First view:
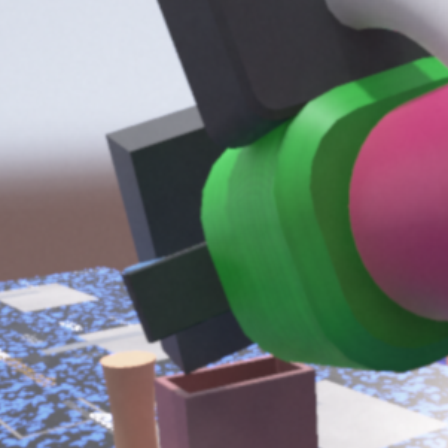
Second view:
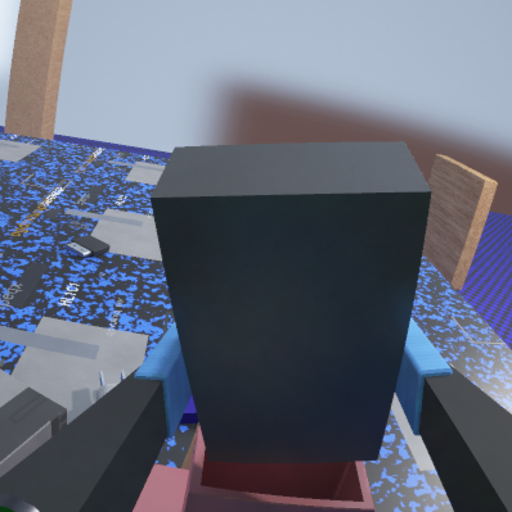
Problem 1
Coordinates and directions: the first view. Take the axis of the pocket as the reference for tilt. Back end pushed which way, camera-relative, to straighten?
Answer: Away from the camera.
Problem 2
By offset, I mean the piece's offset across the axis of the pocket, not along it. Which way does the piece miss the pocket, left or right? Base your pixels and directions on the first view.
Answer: left
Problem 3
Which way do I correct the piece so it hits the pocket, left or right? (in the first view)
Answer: right
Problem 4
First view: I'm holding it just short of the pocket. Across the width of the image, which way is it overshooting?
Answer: To the left.
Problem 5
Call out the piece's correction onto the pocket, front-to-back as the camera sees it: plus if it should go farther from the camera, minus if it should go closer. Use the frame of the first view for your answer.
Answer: -2 mm
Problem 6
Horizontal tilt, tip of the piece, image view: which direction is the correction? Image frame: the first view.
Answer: Left
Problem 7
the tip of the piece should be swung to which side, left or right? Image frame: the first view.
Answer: left
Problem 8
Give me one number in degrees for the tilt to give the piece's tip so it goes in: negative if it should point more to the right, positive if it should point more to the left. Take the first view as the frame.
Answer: +7°
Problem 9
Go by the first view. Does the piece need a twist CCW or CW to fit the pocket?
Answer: It needs a 2° twist CCW.
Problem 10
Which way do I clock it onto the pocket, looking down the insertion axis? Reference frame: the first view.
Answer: Counterclockwise
